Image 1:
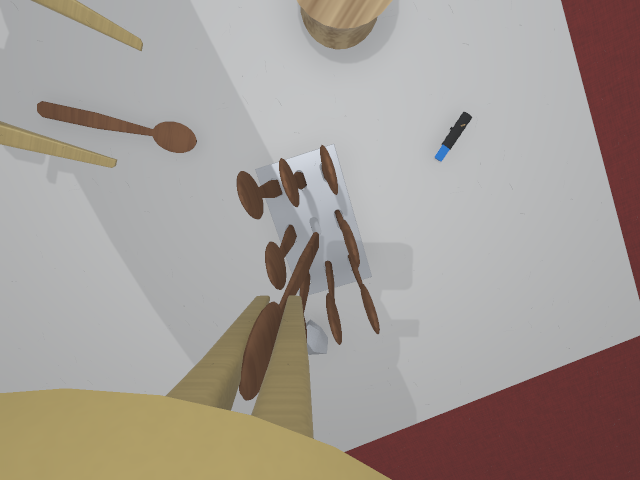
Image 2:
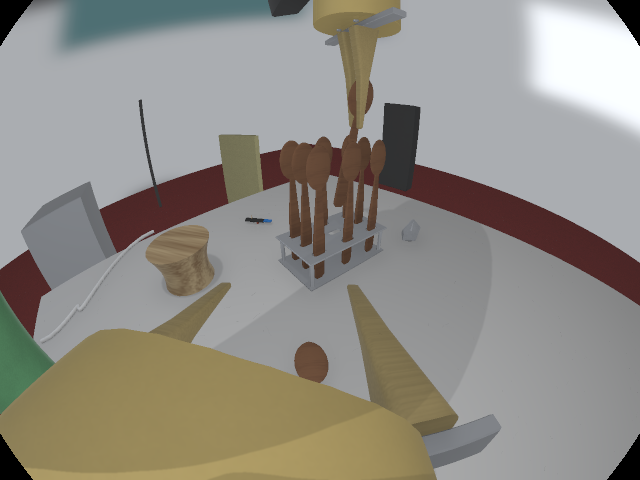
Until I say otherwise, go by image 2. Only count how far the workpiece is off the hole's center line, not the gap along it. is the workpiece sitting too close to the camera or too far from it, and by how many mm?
too far from the camera, 3.2 mm
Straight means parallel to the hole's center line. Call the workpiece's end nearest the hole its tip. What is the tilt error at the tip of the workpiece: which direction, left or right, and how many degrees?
Left, 8.9°
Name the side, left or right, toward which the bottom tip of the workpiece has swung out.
left
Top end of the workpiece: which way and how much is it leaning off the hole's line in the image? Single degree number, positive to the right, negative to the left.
8.9°
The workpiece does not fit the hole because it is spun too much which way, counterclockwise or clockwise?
clockwise
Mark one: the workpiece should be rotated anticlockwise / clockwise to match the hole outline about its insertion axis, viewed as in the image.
anticlockwise
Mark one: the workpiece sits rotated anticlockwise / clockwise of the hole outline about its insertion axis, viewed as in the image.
clockwise
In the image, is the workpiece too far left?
No
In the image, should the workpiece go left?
Yes
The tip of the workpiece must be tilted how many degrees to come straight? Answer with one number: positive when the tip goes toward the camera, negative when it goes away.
+5.0°
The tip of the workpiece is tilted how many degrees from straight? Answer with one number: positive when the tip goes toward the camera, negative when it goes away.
-5.0°
